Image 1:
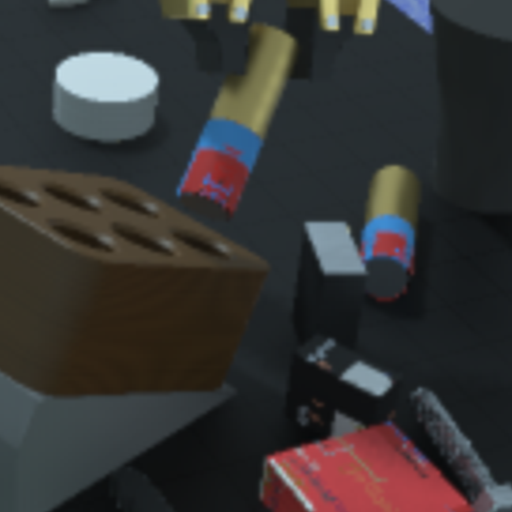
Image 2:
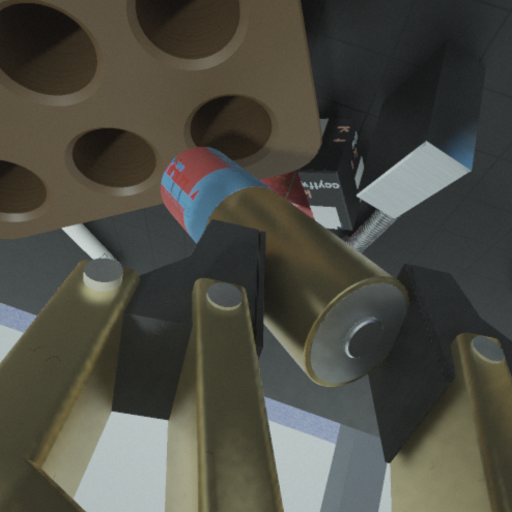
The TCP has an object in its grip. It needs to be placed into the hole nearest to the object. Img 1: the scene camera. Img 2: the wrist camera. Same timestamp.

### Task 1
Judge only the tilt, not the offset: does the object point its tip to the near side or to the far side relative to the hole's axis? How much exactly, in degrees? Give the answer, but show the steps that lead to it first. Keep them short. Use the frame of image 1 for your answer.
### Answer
If it were straight, the object would be seen about 79° from end-on
It's seen about 110° from end-on
Its back end leans 110 - 79 = 31° to the far side, so its tip points to the near side
Final answer: Near side, 31 deg

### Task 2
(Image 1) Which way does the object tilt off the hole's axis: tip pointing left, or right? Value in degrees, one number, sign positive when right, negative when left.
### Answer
0

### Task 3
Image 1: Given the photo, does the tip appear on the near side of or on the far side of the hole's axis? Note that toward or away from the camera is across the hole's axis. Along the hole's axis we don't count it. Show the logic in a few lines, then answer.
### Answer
Image 1: tip at (203, 206), hole at (202, 243)
Image 2: tip at (198, 184), hole at (232, 134)
Let g be the gap along the axis, d the offset away from image 1's camera, and s the offset to the right in image 1
s ≈ -4.4 mm
In image 1 it looks 12.0 mm out along the axis: 0.98 g + 0.21 d = 12.0
In image 2 it looks -10.4 mm across the axis (right is positive): 0.74 d + 0.68 s = -10.4
Solving: g = 14.4 mm, d = -10.0 mm
Final answer: Near side

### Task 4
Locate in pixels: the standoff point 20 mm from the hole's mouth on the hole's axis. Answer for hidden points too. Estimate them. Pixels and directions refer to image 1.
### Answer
(223, 191)

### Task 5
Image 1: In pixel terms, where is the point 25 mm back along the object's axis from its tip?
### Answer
(229, 145)

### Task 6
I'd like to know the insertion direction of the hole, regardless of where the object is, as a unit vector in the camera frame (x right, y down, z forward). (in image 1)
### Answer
[-0.36, 0.92, 0.14]

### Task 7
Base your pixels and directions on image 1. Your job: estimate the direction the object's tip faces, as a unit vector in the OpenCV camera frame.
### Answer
[-0.38, 0.84, -0.39]

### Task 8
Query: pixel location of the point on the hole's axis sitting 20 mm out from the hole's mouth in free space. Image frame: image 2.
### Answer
(238, 186)

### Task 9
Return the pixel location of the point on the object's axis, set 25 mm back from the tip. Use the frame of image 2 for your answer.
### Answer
(238, 222)

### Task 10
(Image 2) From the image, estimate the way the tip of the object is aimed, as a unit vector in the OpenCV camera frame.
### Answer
[-0.48, -0.45, 0.75]

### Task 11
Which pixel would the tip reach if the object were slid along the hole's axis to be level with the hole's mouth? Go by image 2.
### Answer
(196, 148)

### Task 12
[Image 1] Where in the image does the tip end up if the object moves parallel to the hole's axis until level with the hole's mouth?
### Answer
(188, 243)
